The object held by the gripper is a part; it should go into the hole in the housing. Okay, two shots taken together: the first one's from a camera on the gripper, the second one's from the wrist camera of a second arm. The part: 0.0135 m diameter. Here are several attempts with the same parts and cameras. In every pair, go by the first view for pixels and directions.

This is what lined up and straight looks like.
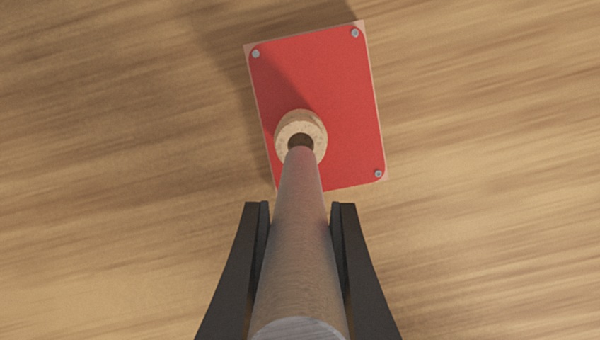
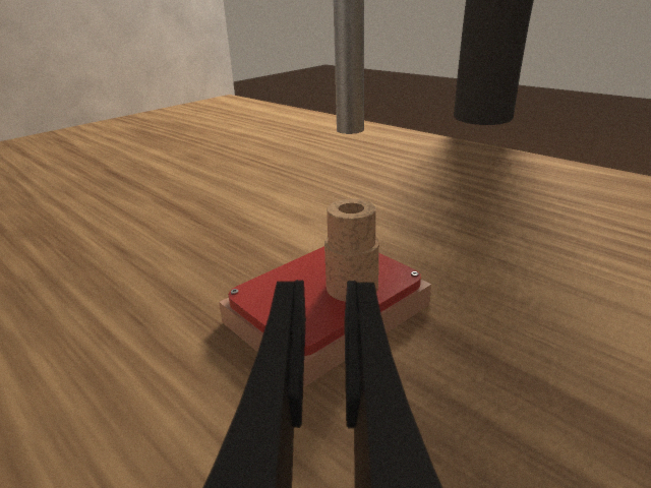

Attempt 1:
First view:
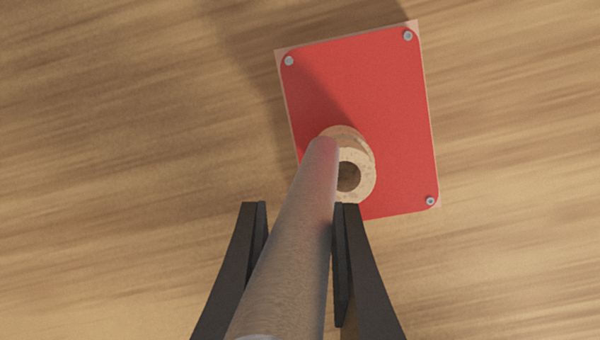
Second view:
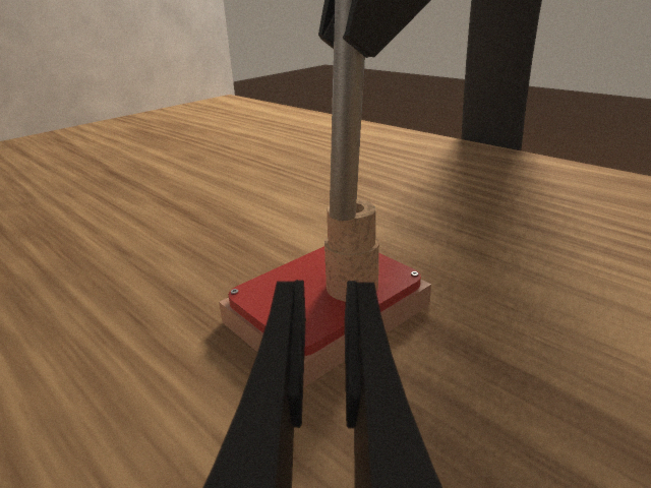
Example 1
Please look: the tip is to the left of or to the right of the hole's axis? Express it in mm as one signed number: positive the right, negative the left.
-9
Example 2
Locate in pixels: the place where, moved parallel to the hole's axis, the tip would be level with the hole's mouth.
(323, 150)

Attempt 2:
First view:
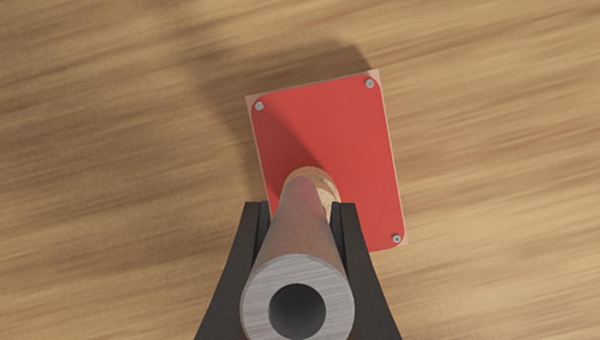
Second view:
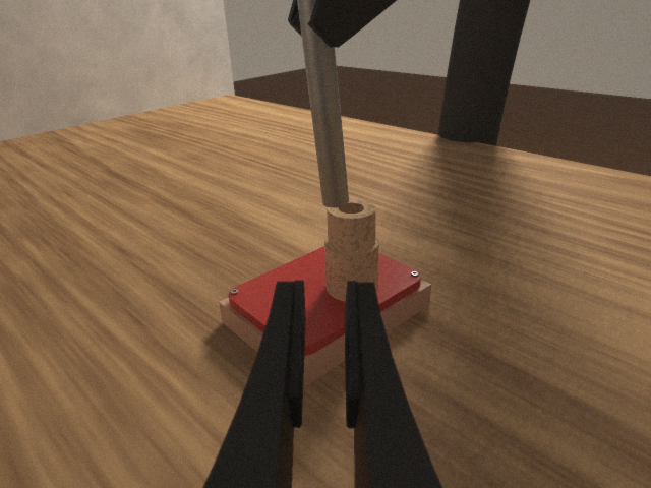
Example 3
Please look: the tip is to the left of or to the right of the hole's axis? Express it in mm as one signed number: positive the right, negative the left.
-4
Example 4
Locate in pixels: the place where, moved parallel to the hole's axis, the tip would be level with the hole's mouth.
(301, 188)
